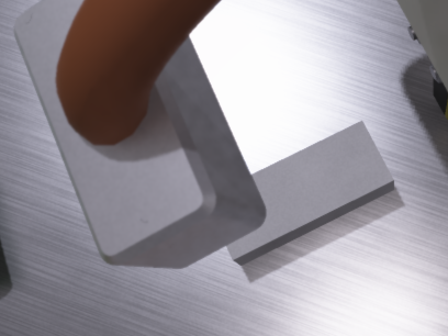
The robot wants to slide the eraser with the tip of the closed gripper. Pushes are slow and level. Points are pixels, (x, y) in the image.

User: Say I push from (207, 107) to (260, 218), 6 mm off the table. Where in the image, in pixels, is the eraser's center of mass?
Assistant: (301, 193)

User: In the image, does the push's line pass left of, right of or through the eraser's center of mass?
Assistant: Left of it

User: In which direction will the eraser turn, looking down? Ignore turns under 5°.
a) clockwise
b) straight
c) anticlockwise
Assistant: c
